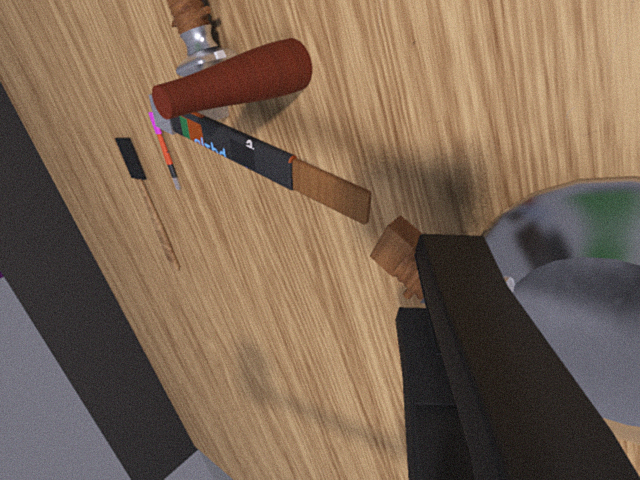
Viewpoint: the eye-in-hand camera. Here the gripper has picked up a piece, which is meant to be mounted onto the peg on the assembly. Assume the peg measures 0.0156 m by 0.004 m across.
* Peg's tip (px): [368, 209]
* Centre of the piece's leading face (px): [384, 236]
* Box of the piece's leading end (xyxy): [368, 214, 401, 256]
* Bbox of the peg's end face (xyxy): [365, 193, 371, 224]
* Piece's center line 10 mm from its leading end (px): [404, 253]
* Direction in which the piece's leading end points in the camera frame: [-0.70, -0.66, 0.28]
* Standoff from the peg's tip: 11.8 mm
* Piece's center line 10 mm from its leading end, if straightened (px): [406, 247]

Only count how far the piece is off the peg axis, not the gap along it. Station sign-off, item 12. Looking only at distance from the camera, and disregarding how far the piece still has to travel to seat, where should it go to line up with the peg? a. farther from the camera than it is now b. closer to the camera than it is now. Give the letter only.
a

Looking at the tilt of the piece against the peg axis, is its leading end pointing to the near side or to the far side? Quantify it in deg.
Near side, 13°

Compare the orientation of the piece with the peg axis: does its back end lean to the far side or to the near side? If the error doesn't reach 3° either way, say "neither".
Far side

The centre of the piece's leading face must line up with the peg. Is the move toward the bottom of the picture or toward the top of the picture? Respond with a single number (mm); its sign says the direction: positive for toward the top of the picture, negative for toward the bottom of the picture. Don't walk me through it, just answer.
6.8

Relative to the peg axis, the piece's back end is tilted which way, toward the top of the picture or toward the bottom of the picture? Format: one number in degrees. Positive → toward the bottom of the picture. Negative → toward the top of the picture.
15

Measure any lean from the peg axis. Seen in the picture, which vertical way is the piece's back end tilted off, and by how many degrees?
Down, 15°
